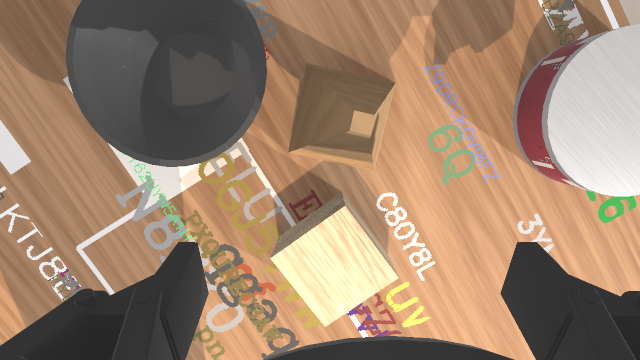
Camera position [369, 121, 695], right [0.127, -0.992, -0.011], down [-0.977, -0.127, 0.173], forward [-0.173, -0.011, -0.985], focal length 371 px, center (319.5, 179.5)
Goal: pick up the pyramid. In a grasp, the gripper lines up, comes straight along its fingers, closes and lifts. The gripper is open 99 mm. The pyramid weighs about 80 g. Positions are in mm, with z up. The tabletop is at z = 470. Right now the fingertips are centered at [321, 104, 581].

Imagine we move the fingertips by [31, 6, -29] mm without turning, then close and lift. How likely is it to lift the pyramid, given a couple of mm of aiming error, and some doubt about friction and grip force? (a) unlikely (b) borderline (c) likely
c

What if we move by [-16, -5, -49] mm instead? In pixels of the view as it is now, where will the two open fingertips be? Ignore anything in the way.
[244, 259] and [459, 259]

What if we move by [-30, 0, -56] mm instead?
[235, 278] and [438, 278]
